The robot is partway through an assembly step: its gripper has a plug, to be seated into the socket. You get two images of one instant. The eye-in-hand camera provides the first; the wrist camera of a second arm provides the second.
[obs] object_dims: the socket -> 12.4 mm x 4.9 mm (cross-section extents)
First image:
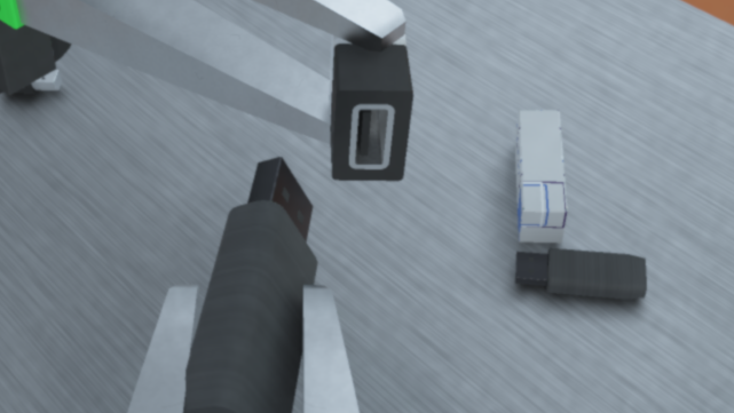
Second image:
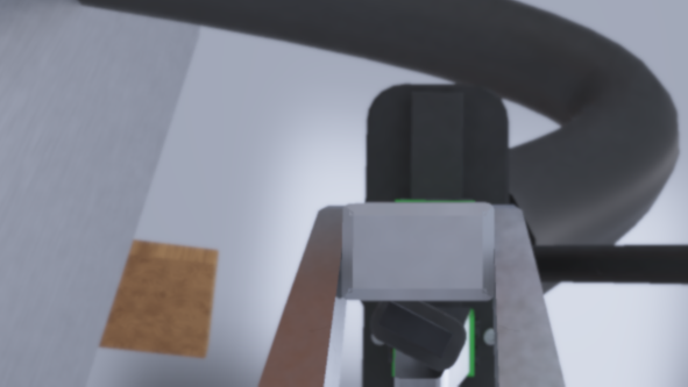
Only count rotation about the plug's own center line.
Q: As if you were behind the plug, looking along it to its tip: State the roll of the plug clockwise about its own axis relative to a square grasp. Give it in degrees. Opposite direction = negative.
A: -27
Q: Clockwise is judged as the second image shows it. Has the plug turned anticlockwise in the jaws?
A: no
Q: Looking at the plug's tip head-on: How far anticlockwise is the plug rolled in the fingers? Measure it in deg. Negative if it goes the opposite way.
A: -27
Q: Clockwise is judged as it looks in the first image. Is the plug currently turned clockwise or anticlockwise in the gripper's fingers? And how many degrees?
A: anticlockwise, 27°
